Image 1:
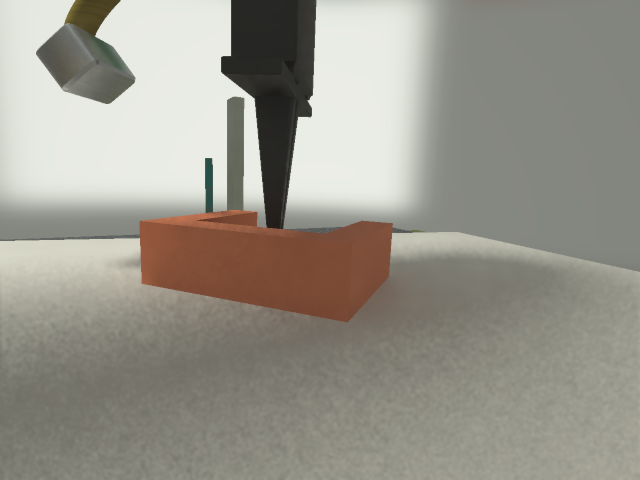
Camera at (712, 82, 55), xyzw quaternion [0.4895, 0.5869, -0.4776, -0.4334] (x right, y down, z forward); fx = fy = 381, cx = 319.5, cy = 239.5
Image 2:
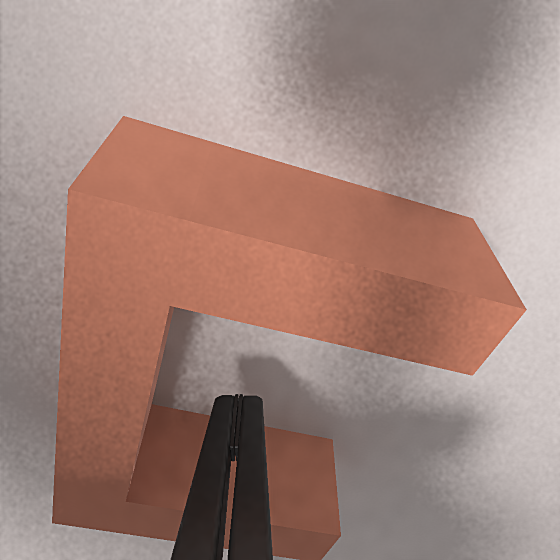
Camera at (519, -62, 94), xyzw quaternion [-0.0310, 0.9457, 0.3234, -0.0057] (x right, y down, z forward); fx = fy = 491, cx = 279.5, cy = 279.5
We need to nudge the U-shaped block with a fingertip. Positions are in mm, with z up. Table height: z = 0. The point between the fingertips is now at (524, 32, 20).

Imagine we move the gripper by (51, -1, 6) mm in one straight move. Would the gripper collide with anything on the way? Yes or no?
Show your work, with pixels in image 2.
Path of the gripper's tip: (239, 401) to (4, 408)
Height above the table: 20 mm to 27 mm
After 15 mm, a finger hits the U-shaped block at (140, 426).
Answer: Yes
